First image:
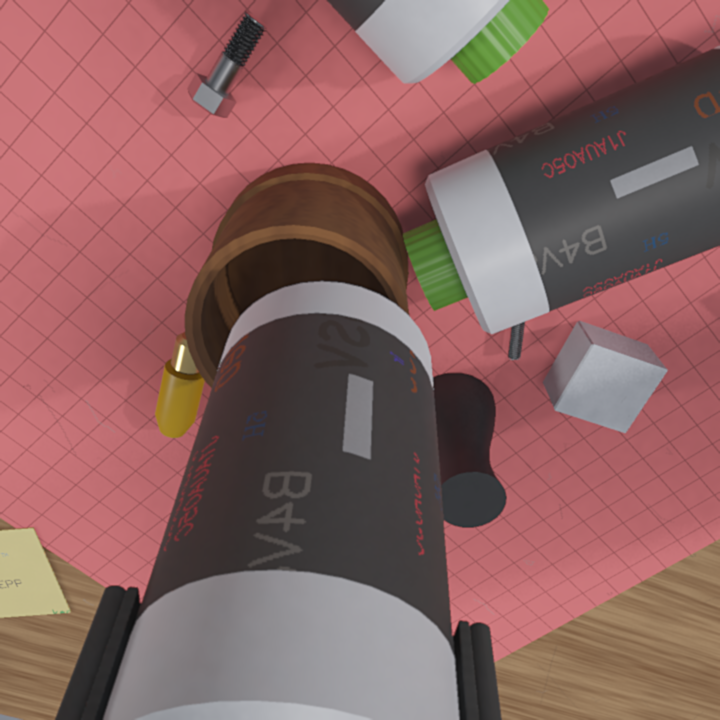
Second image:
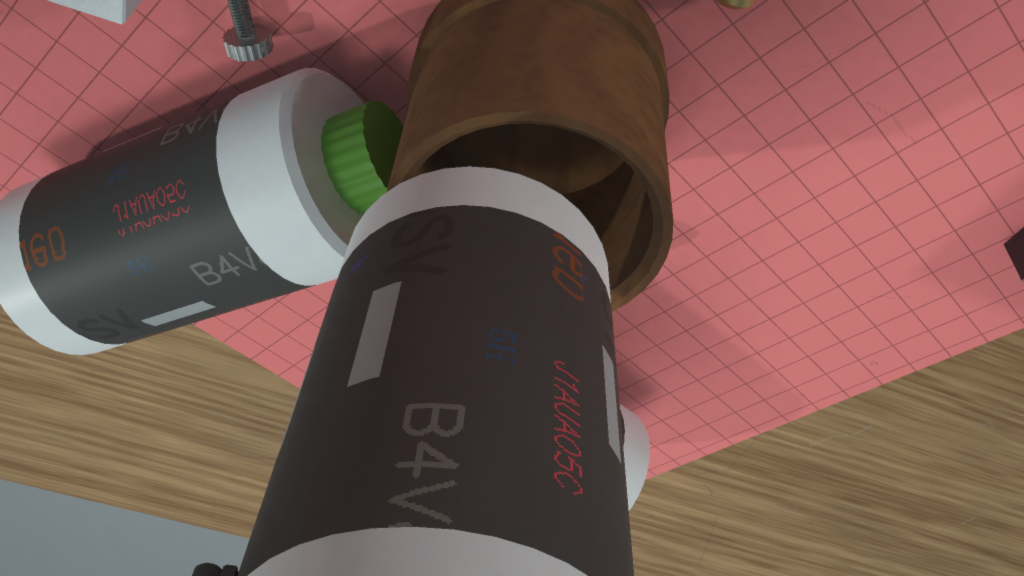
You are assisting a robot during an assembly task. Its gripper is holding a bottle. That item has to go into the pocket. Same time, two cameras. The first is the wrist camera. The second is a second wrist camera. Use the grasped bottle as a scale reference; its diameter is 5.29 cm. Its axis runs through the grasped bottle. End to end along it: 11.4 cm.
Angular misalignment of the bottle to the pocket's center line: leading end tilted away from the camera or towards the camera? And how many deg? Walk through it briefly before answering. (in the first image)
If it were straight, the bottle would be seen about 30° from end-on
It's seen about 38° from end-on
Its tail end leans 38 - 30 = 8° away from the camera, so its leading end points towards the camera
So: towards, 8°
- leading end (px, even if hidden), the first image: (328, 366)
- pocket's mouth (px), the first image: (297, 334)
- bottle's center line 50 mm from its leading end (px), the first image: (310, 518)
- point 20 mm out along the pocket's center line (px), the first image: (290, 370)
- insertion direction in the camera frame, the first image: [0.01, -0.48, 0.88]
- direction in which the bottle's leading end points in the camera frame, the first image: [0.04, -0.60, 0.80]
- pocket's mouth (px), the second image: (527, 233)
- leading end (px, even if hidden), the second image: (477, 275)
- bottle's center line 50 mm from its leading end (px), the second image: (455, 466)
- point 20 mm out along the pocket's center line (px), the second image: (521, 300)
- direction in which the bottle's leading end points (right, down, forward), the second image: [0.04, -0.60, 0.80]
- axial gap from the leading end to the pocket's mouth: 15.0 mm
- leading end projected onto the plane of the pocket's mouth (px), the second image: (484, 226)
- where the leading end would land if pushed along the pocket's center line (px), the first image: (331, 339)

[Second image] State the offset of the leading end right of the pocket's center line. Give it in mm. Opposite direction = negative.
-9.3

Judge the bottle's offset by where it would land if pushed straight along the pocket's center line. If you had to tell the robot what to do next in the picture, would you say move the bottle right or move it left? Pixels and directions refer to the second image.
I'd say move it right.
